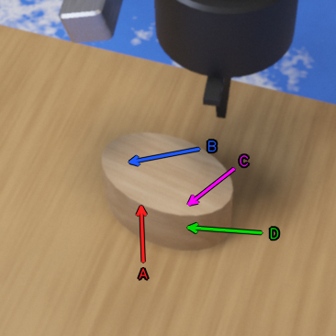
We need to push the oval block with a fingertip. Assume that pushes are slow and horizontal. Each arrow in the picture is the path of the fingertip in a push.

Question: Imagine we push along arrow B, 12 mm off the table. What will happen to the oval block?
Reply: It slides, and turns counterclockwise by about 10° (seen from above).
